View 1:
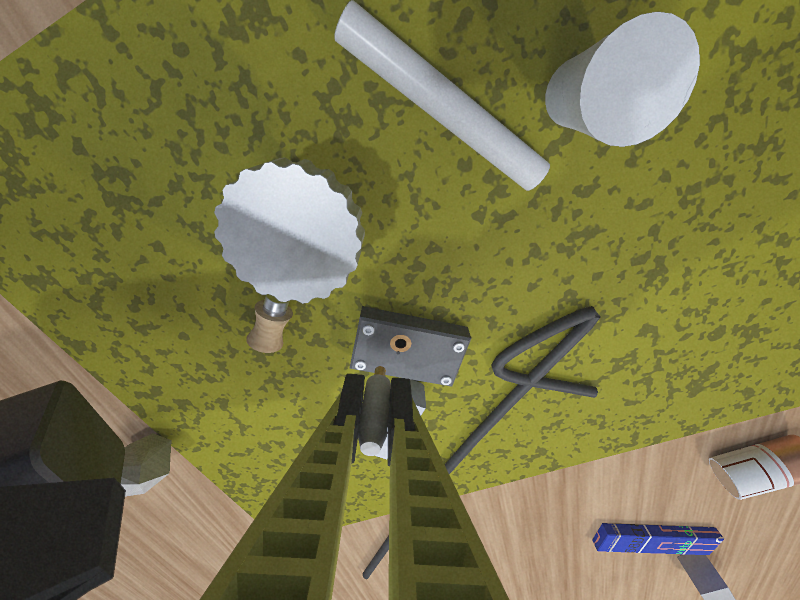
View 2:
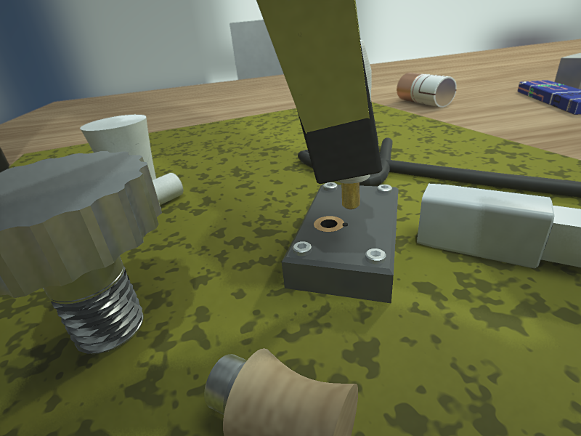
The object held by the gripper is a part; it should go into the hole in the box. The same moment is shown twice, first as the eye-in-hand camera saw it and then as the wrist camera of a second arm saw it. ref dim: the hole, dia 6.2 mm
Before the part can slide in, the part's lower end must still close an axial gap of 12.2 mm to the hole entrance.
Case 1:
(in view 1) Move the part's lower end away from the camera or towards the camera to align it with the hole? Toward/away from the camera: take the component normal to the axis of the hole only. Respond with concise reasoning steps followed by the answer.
View 1: tip at (380, 369), hole at (400, 343)
View 2: tip at (350, 206), hole at (328, 223)
Let g be the gap along the axis, d the offset away from view 1's camera, and s the offset to the right in view 1
s ≈ -9.9 mm
In view 1 it looks 12.7 mm out along the axis: 0.58 g + 0.81 d + 0.04 s = 12.7
In view 2 it looks 5.3 mm out along the axis: 0.86 g - 0.01 d + 0.51 s = 5.3
Solving: g = 12.1 mm, d = 7.5 mm
Final answer: Towards

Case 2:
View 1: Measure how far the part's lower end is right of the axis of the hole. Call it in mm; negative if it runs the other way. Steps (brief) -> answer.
Tip at (380, 369), hole at (400, 343)
Gap along the axis ≈ 12.2 mm
Pushed straight in, it lands at (381, 354)
Its miss has a component of 18.8 px left
Scale that way ≈ 1.9 px/mm
Offset = 18.8 / 1.9 = 9.9 mm
Final answer: -9.9
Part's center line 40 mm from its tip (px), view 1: (372, 434)
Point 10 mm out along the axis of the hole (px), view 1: (400, 355)
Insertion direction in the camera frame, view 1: [0.00, -0.47, 0.88]
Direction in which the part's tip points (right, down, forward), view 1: [0.03, -0.45, 0.89]
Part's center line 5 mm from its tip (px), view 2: (350, 192)
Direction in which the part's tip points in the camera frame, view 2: [0.11, 0.85, 0.51]
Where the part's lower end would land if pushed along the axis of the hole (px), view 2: (350, 238)

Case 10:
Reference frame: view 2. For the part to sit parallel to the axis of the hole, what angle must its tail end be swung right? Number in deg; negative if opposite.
1

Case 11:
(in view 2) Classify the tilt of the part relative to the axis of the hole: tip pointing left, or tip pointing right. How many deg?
Right, 1 deg
